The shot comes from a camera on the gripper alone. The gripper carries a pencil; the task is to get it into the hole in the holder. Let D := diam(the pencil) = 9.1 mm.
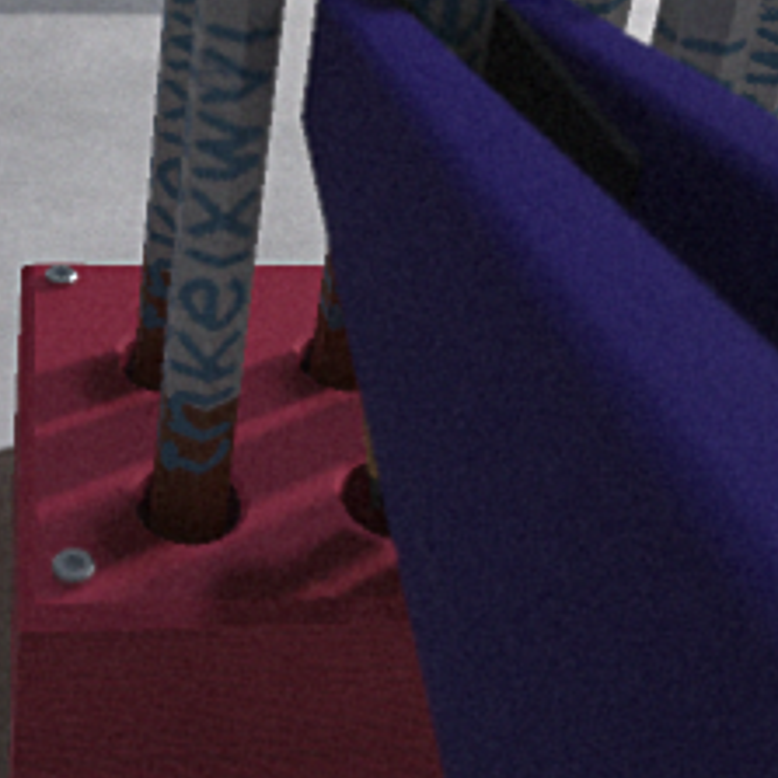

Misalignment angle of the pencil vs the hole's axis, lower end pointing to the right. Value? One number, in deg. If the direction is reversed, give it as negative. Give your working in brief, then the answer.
Lower end at (375, 505)
50 mm back along its center line: (431, 89)
If it were straight, that would be at (445, 89)
The difference has a component of 14.6 px to the left
At about 10.93 px/mm, that's 14.6 / 10.93 = 1.3 mm
Its top leans asin(1.3 / 50) = 1° that way, so its lower end points to the right
Answer: 1
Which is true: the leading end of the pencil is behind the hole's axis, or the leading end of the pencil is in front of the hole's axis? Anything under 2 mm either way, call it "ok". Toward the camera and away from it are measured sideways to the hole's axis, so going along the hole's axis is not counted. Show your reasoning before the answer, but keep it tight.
Lower end at (375, 505), hole at (393, 494)
Gap along the axis ≈ 5.6 mm
Pushed straight in, it lands at (369, 545)
Its miss has a component of 56.3 px toward the viewer
Scale that way ≈ 6.6 px/mm
Offset = 56.3 / 6.6 = 8.5 mm
Answer: in front
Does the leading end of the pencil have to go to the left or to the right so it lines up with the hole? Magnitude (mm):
right, 1.7 mm
